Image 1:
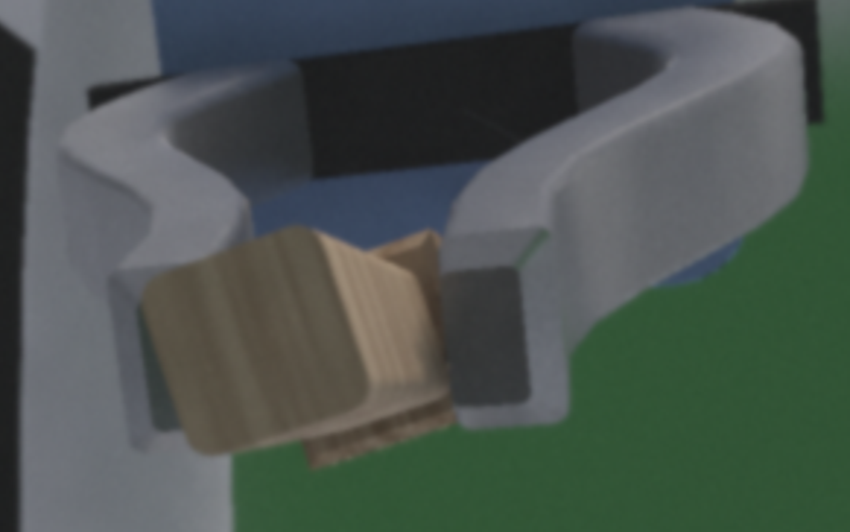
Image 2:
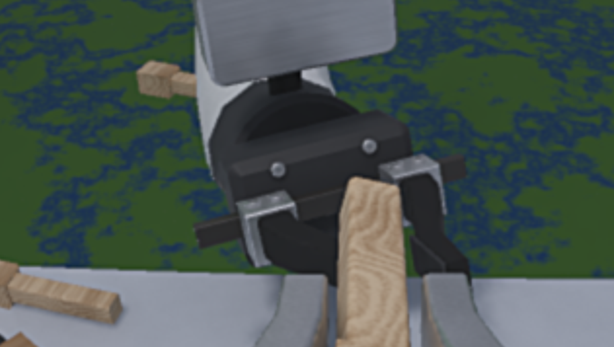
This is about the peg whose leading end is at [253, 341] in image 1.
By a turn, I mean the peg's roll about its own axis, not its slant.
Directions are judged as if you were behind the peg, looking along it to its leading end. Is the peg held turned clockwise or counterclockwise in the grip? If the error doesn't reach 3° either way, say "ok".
clockwise

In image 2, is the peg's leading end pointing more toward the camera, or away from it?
away

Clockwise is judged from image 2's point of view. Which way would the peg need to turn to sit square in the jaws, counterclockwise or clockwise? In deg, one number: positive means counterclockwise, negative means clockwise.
14.1
